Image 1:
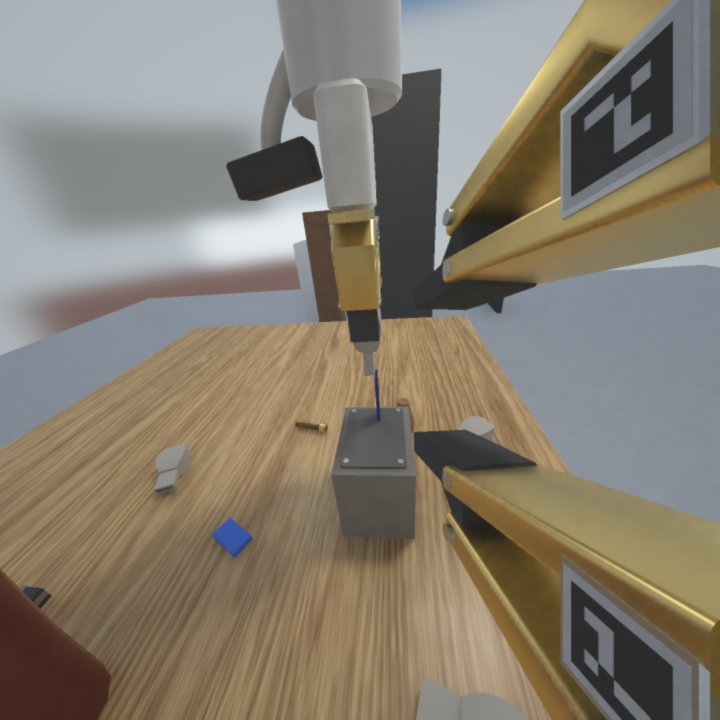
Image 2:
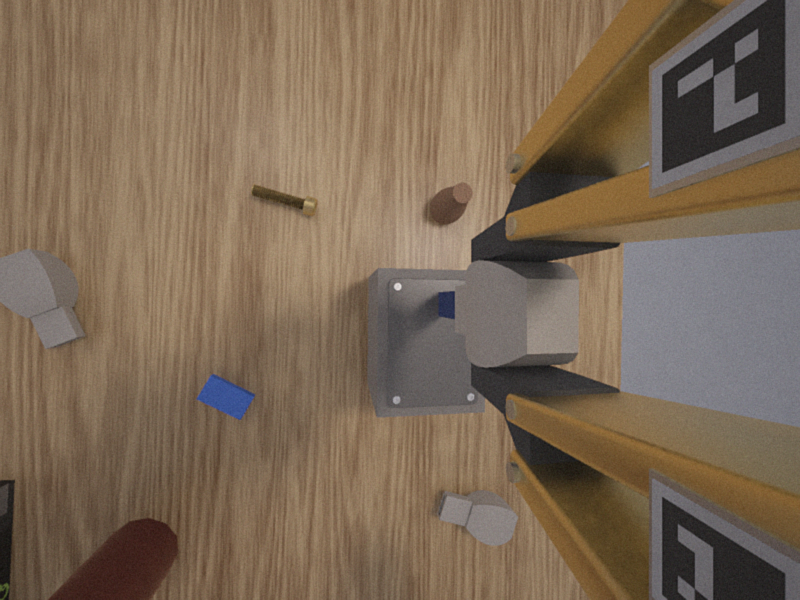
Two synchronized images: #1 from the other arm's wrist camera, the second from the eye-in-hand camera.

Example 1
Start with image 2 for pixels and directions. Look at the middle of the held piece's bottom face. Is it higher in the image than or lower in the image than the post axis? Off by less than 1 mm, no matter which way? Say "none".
lower

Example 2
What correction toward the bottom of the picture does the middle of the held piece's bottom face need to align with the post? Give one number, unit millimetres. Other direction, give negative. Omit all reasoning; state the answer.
-2

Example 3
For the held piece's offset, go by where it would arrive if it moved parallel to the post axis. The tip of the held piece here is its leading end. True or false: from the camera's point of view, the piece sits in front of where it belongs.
True
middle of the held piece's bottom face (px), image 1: x=370, y=369
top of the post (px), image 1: x=376, y=373
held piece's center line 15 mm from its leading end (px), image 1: x=368, y=356
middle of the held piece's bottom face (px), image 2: x=463, y=308
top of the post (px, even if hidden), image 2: x=471, y=306
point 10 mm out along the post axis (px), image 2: x=479, y=306
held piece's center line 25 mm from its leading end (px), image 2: x=485, y=310
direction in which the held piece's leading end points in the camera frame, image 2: [-0.17, 0.00, 0.98]
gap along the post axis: 4 mm
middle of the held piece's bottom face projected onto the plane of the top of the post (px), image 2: x=460, y=308
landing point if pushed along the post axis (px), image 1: x=370, y=373

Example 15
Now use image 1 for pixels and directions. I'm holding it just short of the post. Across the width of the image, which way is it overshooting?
To the left.
